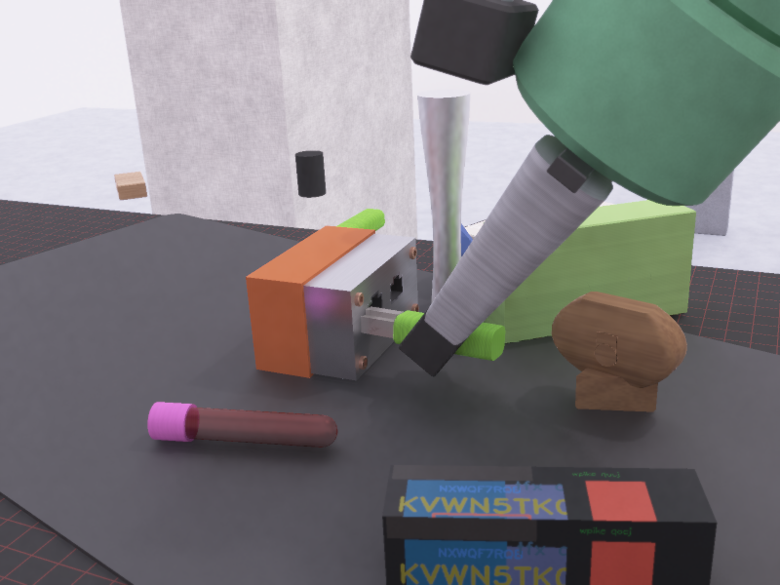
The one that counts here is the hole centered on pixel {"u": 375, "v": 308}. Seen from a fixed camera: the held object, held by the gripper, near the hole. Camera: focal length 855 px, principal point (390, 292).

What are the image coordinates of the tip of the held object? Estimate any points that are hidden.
(367, 321)
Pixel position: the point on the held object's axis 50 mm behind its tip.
(484, 340)
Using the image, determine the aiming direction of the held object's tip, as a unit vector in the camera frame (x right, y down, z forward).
[-0.89, -0.13, 0.43]
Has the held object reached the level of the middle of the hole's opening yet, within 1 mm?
yes
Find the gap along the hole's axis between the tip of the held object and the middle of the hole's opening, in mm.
0.5 mm
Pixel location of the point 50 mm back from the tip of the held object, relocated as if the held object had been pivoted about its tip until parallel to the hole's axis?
(487, 336)
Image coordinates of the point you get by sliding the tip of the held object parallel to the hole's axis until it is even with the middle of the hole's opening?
(366, 320)
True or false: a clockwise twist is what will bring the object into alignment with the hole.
False
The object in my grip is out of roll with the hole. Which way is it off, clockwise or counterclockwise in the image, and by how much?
Clockwise, by 9°.
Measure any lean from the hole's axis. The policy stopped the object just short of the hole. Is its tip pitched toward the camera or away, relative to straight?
Its tip is pitched away from the camera.
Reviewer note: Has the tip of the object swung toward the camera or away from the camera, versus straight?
The tip has swung 3° away from the camera.
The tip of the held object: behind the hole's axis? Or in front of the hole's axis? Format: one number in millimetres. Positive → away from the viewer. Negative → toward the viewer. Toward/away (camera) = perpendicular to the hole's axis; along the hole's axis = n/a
-7.5
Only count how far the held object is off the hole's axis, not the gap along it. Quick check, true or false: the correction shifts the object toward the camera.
False
